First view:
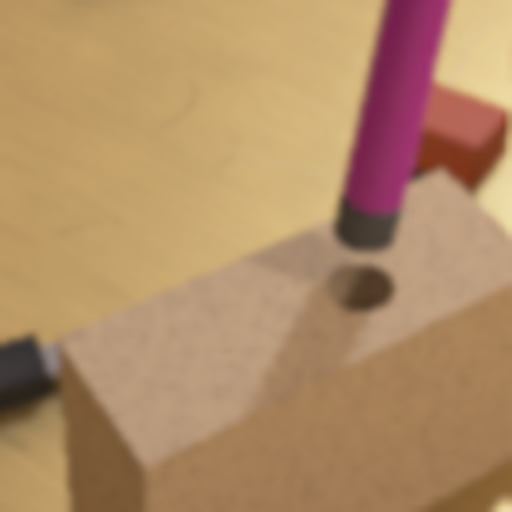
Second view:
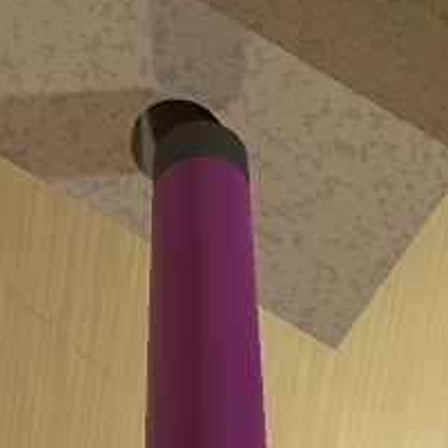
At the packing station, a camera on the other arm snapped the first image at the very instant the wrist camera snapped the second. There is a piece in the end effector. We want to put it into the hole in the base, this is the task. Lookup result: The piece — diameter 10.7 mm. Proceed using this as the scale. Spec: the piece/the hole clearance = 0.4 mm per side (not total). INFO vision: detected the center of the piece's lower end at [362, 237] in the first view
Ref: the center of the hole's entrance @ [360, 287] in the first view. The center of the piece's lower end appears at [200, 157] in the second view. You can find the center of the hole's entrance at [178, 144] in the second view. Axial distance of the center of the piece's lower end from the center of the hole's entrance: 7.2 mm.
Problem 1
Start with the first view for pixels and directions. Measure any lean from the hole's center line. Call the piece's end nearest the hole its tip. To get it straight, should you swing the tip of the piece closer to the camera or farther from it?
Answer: farther
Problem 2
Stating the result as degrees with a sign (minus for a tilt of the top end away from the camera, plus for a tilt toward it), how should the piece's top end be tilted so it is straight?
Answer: +4°
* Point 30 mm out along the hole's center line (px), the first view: [367, 141]
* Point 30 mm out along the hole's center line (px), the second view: [138, 260]
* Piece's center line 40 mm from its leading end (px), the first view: [411, 29]
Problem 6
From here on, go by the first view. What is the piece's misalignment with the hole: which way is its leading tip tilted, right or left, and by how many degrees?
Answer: Left, 9 degrees
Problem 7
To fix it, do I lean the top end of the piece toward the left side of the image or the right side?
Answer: Left side
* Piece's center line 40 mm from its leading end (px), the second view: [204, 371]
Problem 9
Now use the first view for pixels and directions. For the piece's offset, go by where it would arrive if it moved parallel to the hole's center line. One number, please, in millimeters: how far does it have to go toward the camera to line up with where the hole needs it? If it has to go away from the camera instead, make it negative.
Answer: +3.9 mm
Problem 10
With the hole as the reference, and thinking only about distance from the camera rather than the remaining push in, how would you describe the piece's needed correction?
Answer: Closer to the camera
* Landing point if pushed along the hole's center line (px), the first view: [361, 270]
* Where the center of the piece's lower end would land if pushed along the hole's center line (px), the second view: [208, 133]
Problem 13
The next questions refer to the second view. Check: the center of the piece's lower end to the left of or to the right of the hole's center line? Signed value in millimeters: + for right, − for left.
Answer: +2.9
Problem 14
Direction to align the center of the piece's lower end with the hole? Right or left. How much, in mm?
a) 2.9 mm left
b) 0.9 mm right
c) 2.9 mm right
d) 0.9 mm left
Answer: a
